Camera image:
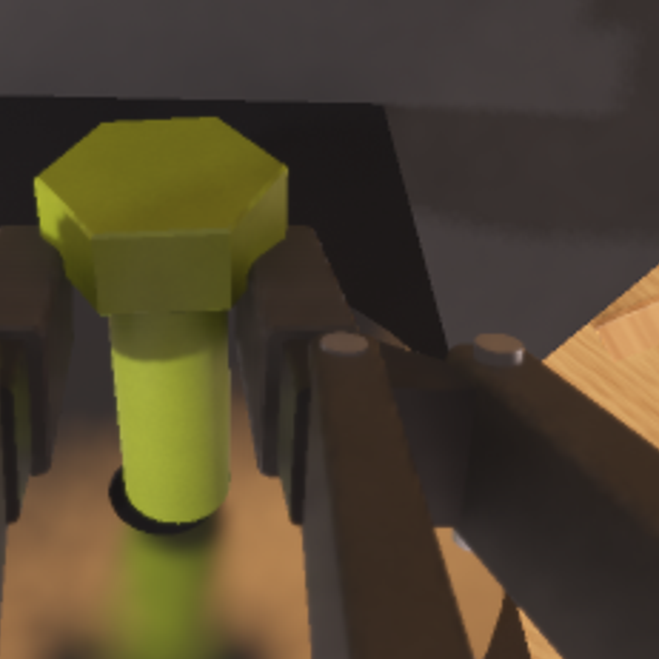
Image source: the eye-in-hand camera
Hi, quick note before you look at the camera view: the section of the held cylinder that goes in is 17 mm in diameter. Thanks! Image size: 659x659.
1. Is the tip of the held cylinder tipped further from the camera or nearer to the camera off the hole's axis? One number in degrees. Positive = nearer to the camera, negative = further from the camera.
0.0
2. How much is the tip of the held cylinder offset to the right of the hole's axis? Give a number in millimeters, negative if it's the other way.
2
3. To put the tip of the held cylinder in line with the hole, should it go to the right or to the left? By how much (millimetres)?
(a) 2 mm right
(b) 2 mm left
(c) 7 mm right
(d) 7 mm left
b
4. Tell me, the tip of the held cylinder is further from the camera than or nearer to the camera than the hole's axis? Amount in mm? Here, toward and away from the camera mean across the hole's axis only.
1 mm nearer
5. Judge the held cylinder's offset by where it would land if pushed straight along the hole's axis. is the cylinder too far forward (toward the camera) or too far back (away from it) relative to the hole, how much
too far forward, 1 mm
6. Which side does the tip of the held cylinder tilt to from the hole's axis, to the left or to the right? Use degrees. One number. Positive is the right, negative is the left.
3.1
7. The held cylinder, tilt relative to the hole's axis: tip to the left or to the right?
Right
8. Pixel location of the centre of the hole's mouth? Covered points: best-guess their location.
(162, 491)
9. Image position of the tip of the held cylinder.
(177, 480)
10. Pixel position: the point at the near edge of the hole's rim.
(161, 535)
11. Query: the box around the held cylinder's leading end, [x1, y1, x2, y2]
[125, 442, 230, 522]
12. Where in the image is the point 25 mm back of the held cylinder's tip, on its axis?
(170, 365)
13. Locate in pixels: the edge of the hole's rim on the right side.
(217, 492)
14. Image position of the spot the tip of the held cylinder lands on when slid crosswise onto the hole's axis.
(162, 474)
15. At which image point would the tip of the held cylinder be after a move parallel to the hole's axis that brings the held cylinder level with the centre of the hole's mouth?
(177, 496)
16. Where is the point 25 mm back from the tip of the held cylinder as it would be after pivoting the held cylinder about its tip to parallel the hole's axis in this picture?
(179, 365)
